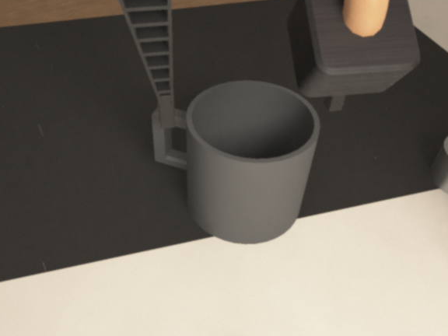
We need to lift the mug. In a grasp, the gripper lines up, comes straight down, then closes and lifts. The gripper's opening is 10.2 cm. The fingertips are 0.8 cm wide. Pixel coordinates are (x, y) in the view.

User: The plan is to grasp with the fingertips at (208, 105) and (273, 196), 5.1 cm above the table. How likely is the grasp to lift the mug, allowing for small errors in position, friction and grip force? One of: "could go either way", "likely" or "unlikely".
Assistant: likely
